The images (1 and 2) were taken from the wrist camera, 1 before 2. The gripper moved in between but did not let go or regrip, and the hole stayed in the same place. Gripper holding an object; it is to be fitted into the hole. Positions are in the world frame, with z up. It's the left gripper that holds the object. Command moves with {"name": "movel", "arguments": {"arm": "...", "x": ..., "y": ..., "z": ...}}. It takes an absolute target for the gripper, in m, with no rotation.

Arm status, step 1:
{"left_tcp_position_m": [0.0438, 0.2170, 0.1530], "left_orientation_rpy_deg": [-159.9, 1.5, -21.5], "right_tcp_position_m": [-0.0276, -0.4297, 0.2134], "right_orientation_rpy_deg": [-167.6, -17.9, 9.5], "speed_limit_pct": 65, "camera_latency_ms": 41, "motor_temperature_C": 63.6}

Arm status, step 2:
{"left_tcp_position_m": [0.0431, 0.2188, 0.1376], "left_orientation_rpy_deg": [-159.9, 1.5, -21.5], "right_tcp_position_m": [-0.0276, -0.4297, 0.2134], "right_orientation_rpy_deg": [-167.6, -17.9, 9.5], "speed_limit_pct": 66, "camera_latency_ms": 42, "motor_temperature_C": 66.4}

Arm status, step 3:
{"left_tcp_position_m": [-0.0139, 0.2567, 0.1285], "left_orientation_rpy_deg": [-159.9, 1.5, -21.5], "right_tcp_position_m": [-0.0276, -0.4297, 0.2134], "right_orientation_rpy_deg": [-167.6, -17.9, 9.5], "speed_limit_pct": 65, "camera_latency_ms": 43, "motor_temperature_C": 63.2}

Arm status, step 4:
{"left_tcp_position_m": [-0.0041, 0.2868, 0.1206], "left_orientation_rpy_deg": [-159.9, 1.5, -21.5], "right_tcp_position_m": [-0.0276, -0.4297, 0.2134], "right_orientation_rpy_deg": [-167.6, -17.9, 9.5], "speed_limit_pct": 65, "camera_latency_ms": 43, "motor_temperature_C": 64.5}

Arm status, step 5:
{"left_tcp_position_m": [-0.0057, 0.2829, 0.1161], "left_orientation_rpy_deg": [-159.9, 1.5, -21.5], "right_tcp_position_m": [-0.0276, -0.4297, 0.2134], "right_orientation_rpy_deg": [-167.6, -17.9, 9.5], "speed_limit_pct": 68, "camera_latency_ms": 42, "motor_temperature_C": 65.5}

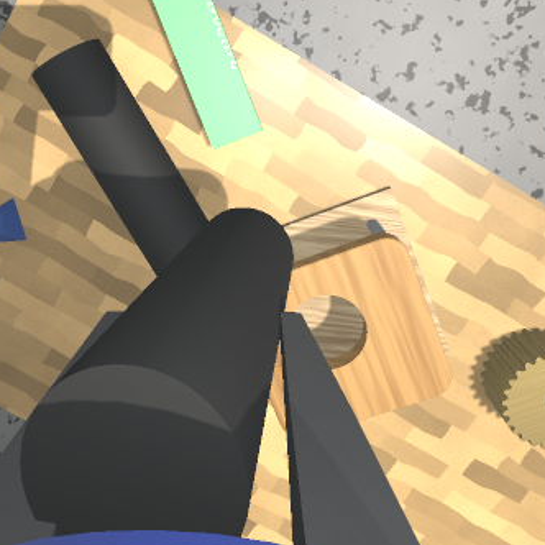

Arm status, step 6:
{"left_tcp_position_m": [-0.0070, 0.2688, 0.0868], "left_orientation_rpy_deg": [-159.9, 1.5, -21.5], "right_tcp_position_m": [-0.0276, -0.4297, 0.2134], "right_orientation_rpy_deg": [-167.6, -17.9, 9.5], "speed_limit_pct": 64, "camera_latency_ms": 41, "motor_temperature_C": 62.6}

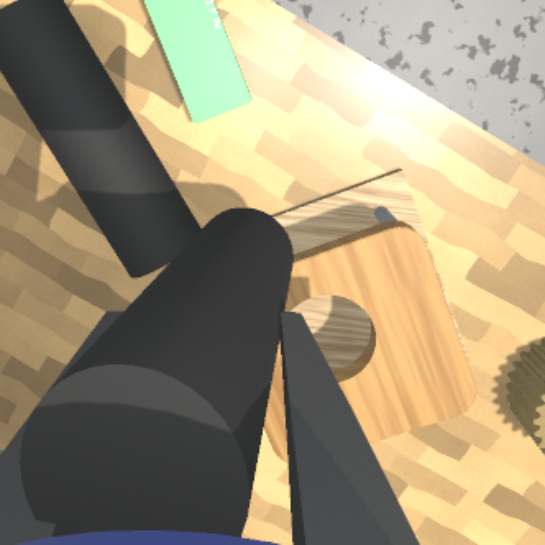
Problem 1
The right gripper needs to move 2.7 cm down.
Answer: {"name": "movel", "arguments": {"arm": "right", "x": -0.0276, "y": -0.4297, "z": 0.1864}}

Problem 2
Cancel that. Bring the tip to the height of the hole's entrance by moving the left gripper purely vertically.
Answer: {"name": "movel", "arguments": {"arm": "left", "x": -0.0070, "y": 0.2688, "z": 0.0830}}
